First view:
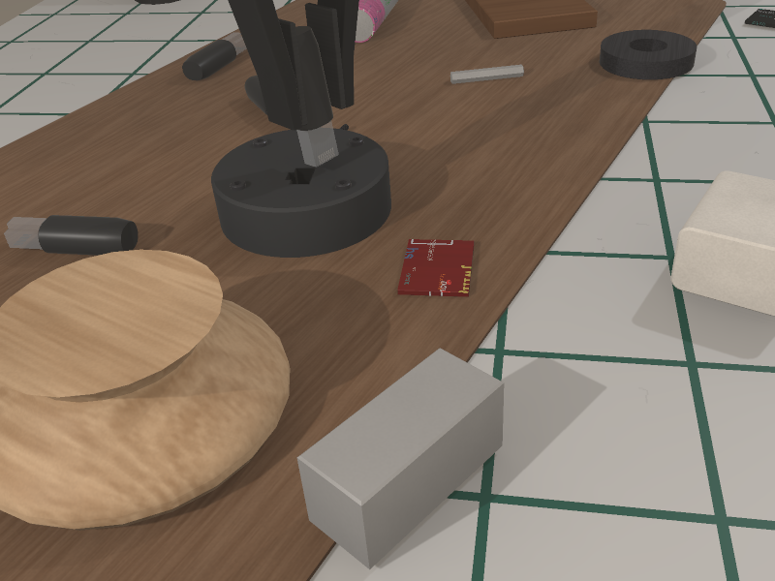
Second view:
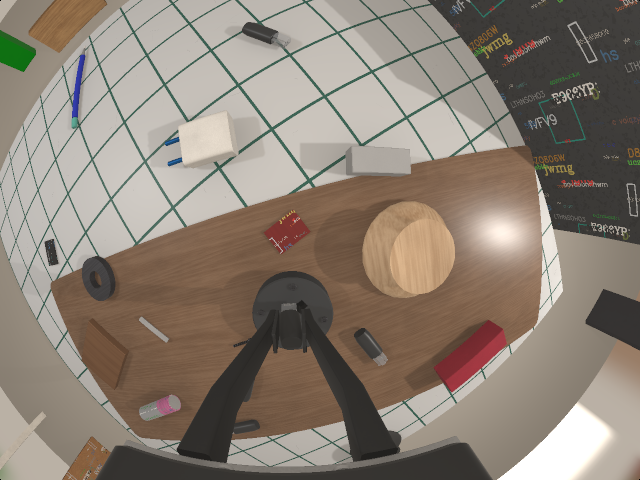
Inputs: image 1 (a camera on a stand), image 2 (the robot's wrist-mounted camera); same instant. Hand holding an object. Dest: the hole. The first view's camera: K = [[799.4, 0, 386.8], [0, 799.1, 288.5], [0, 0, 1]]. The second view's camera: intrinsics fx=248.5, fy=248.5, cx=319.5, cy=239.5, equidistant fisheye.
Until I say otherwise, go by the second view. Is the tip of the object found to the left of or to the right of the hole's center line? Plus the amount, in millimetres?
Left, 8.2 mm
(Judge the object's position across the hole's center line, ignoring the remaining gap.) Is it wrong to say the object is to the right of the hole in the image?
Yes
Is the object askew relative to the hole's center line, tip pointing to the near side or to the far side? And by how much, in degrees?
Near side, 5.9°
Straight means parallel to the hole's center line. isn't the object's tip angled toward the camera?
yes
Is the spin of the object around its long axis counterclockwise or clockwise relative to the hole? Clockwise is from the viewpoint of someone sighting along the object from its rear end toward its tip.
Clockwise
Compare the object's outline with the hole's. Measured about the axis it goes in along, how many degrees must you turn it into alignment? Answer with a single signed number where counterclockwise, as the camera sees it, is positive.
+38.5 degrees
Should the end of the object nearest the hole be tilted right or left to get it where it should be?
right
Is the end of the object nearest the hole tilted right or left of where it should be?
left
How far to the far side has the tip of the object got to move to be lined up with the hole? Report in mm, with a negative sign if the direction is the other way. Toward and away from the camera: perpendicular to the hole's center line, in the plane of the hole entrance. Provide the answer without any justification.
+2.6
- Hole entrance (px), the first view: (302, 176)
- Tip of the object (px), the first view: (322, 159)
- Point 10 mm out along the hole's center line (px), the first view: (298, 152)
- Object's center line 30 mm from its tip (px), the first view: (304, 83)
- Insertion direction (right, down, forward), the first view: [0.07, 0.81, 0.59]
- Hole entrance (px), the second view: (299, 307)
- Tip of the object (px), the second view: (289, 306)
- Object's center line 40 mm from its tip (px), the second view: (291, 335)
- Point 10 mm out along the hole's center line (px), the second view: (299, 312)
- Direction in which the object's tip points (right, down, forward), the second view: [-0.14, -0.25, 0.96]
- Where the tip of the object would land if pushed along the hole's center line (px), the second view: (289, 304)
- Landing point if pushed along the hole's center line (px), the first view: (323, 170)
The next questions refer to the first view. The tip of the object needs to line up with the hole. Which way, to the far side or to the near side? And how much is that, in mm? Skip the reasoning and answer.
Near side, 2.7 mm
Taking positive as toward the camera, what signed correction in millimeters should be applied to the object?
+2.7 mm
